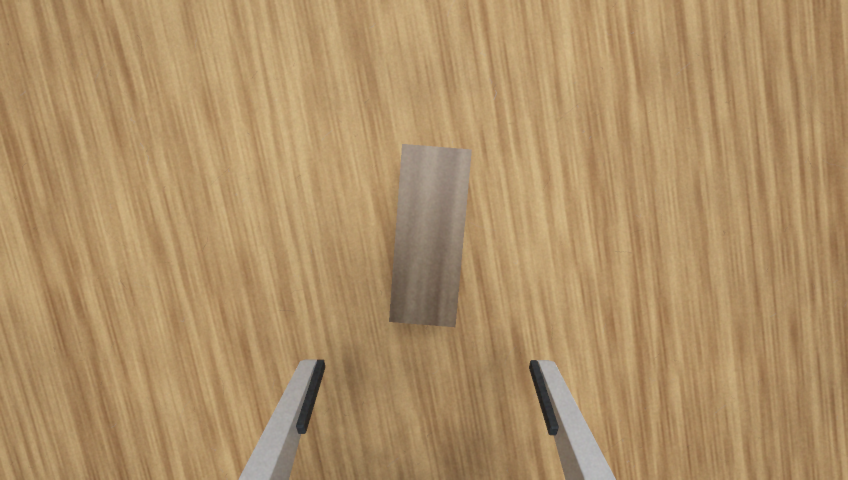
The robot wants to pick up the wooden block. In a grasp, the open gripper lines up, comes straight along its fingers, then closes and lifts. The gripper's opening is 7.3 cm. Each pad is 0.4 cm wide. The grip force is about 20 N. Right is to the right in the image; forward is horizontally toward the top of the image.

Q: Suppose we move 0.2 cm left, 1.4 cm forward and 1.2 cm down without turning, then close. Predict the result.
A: The fingers miss it, and close on air.
